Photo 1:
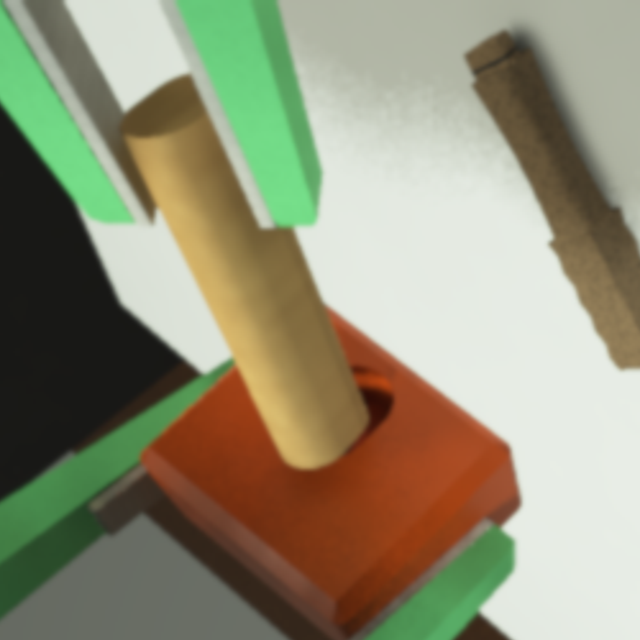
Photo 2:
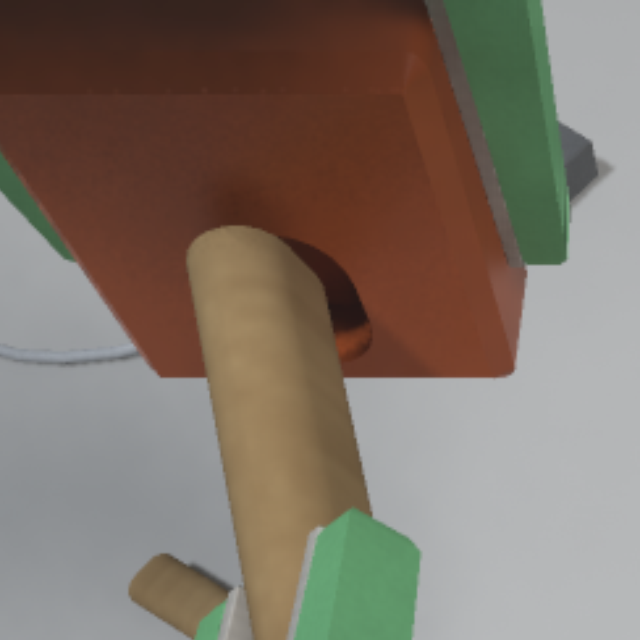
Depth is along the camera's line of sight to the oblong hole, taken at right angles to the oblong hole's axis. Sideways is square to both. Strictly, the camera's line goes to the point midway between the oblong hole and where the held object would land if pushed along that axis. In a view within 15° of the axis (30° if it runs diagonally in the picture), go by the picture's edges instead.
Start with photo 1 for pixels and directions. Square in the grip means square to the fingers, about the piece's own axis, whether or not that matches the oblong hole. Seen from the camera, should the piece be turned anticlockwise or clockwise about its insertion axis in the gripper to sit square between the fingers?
Anticlockwise

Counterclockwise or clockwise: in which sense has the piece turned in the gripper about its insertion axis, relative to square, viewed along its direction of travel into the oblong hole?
Clockwise

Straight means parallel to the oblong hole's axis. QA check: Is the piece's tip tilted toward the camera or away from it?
The tip is tilted 18° toward the camera.

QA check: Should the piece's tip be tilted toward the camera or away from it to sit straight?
The tip should be tilted 18° away from the camera.

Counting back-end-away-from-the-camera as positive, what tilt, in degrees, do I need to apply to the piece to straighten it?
-18 degrees

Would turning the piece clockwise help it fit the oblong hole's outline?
Yes.

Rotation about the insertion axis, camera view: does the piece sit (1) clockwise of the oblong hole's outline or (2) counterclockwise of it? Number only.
2

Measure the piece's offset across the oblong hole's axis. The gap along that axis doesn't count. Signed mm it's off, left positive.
3 mm

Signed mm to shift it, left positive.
-3 mm

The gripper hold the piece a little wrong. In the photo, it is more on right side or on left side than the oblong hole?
Left side

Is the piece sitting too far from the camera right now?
No

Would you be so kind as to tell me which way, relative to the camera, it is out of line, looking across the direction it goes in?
Toward the camera
